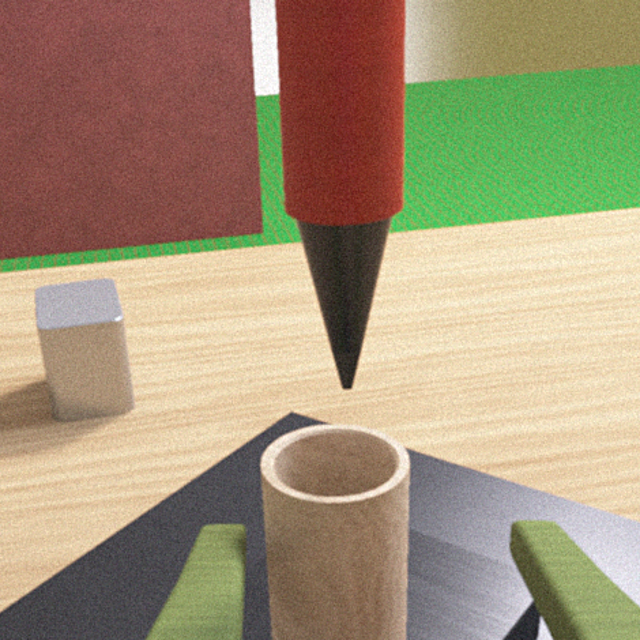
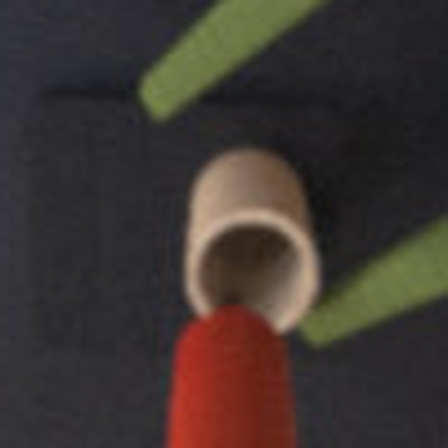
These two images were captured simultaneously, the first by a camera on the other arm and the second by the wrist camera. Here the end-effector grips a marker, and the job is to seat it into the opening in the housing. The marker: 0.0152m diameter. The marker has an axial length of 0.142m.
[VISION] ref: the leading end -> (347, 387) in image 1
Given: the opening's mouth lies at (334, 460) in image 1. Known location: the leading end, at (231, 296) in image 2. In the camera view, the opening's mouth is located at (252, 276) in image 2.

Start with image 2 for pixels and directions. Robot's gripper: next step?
Move the marker 3.4 mm right. Then guide it straight in.
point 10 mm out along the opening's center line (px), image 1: (333, 398)
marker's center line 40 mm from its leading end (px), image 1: (341, 93)
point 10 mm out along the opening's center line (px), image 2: (253, 297)
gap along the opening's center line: 10.2 mm
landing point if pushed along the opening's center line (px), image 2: (231, 275)
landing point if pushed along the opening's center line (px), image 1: (348, 450)
